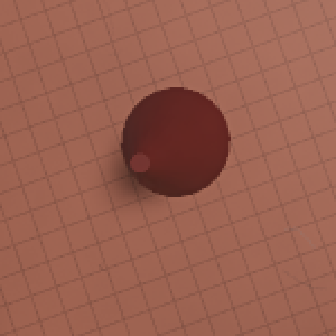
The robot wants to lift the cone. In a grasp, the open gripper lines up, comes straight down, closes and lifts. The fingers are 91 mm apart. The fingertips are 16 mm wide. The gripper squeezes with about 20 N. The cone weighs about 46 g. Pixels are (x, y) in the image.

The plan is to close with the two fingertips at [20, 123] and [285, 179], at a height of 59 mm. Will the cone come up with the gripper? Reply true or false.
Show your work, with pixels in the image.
Way in: clear.
The fingers overlap it by 22 mm from their tips.
Width at the pads: 15 mm
Once gripped, the pads press on it about 15° from head-on.
Weight: about 46 g
Center of mass: [167, 146], 0 mm horizontally from the middle of where it's gripped
The pads can hold that.
Answer: true
